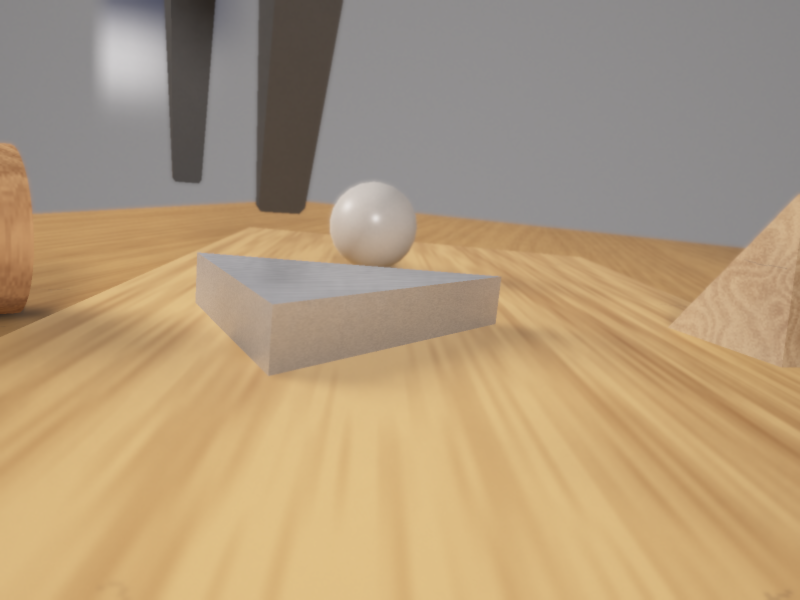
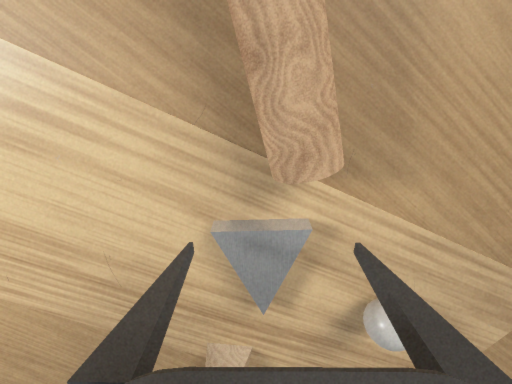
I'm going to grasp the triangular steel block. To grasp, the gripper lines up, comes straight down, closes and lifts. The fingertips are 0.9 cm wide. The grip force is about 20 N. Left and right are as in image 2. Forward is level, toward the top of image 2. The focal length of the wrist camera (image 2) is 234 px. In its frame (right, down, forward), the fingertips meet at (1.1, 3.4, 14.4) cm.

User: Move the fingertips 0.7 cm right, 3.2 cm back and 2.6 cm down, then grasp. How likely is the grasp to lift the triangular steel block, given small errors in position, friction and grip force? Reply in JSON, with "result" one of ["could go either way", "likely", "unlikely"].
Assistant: {"result": "likely"}

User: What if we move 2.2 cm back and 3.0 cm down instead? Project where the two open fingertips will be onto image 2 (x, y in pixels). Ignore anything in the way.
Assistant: (206, 246) and (334, 246)

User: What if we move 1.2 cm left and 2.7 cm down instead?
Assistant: (186, 223) and (323, 223)

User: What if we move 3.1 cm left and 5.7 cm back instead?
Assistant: (160, 311) and (297, 311)
